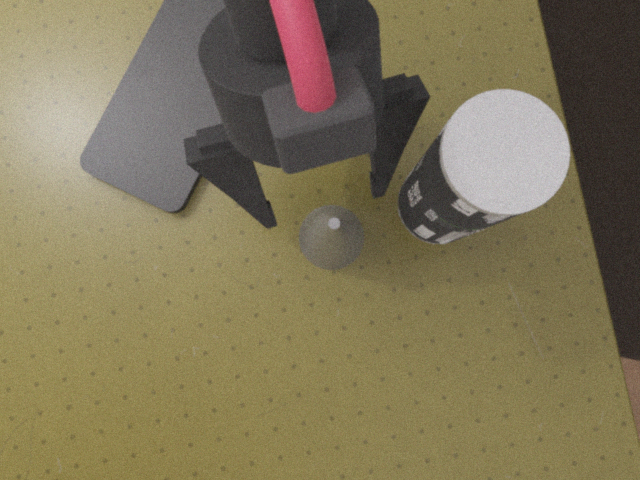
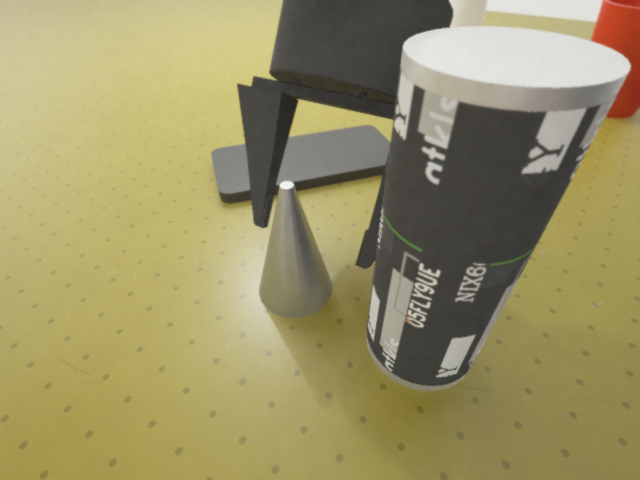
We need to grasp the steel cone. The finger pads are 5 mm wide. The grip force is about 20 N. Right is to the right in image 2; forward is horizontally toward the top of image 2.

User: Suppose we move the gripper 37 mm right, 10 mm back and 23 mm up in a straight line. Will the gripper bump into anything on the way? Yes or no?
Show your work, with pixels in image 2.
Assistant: Path of the gripper's tip: (308, 245) to (379, 224)
Height above the table: 21 mm to 44 mm
After 18 mm, a finger hits the can at (402, 256).
Answer: Yes
